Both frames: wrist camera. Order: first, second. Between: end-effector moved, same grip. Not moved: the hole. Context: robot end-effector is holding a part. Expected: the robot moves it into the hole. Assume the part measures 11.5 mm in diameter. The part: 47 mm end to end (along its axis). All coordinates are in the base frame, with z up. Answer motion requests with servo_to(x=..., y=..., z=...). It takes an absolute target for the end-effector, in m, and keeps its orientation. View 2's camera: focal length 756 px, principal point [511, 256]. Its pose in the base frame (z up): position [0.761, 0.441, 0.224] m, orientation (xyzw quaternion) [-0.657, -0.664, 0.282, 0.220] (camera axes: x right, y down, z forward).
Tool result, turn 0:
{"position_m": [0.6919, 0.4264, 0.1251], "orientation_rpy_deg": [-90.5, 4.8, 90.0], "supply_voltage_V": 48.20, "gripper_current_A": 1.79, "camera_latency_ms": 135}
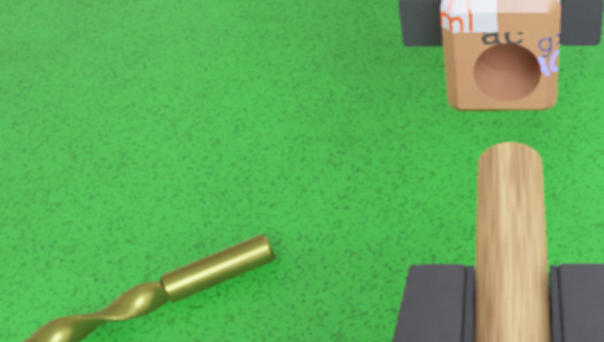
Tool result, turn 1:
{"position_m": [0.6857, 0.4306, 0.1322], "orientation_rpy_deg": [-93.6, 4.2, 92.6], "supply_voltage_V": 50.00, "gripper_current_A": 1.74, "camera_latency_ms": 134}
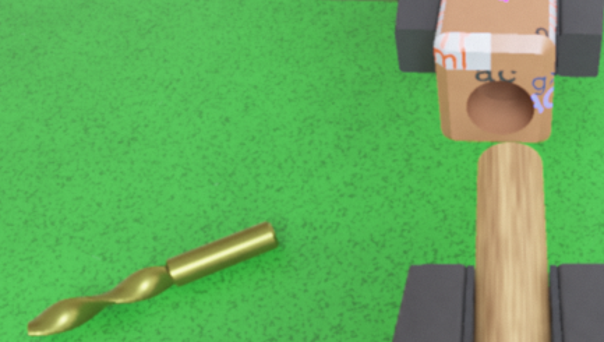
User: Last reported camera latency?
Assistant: 134 ms

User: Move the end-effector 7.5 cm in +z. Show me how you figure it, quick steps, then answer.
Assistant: Now at [0.6857, 0.4306, 0.1322]
Move by [0.0000, 0.0000, 0.0750]
x: 0.6857 + 0.0000 = 0.6857
y: 0.4306 + 0.0000 = 0.4306
z: 0.1322 + 0.0750 = 0.2072
Answer: servo_to(x=0.6857, y=0.4306, z=0.2072)
